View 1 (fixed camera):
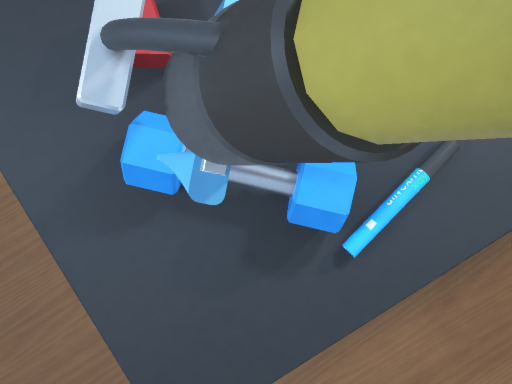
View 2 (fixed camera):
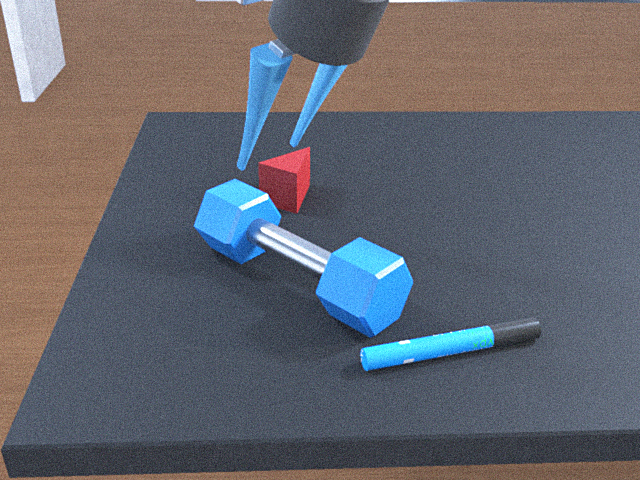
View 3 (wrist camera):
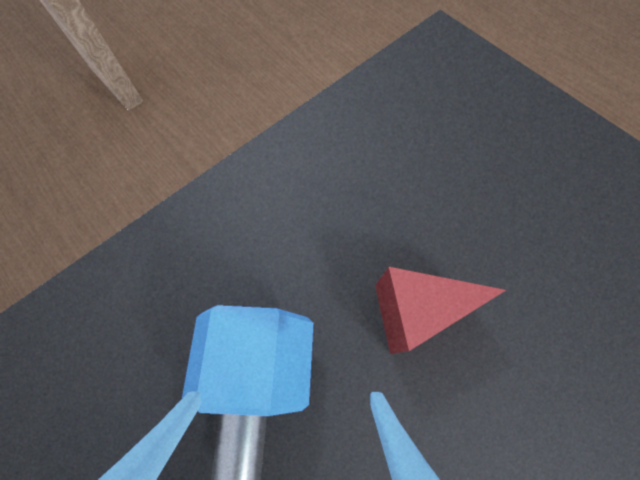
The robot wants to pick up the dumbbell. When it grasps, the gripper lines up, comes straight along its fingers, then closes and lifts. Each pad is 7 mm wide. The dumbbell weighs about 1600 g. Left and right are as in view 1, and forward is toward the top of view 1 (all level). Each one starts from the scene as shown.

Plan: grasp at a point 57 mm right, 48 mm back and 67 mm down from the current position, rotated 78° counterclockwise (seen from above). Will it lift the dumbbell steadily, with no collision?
No

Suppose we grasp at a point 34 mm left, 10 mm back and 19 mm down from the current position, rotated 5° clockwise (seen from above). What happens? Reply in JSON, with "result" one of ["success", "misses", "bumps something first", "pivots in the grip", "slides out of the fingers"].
{"result": "misses"}

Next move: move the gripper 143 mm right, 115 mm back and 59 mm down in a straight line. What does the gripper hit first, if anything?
The dumbbell

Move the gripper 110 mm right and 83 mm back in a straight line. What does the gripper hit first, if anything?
Nothing

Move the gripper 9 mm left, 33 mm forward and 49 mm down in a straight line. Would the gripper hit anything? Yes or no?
Yes

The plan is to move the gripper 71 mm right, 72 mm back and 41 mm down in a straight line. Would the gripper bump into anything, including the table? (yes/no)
no

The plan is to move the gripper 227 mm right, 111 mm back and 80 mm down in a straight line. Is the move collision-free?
No
